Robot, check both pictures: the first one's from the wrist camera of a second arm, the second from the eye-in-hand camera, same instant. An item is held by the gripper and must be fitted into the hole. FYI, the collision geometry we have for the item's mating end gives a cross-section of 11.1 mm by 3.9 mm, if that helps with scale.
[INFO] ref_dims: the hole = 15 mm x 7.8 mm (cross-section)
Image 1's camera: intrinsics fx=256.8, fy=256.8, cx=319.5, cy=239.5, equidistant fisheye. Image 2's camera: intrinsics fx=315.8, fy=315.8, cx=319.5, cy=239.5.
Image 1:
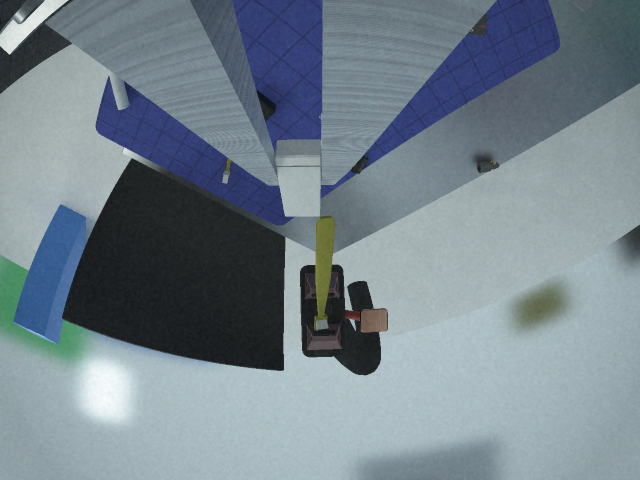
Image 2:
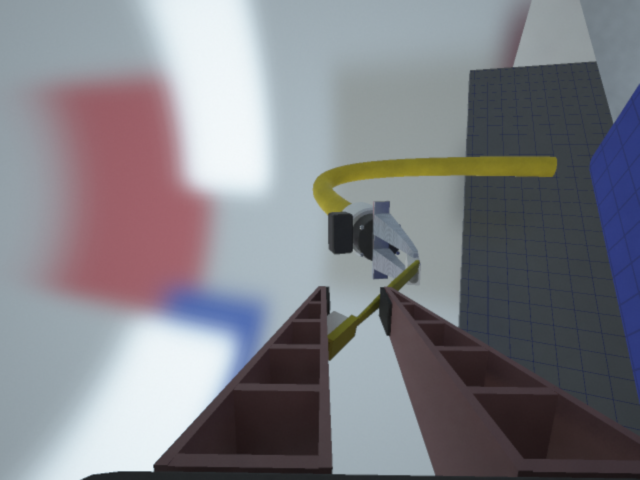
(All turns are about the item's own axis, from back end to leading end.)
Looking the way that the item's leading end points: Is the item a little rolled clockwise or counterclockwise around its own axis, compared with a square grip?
clockwise
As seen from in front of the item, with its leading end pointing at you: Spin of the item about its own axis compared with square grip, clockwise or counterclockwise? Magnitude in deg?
counterclockwise, 7.7 deg
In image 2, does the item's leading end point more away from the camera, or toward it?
away
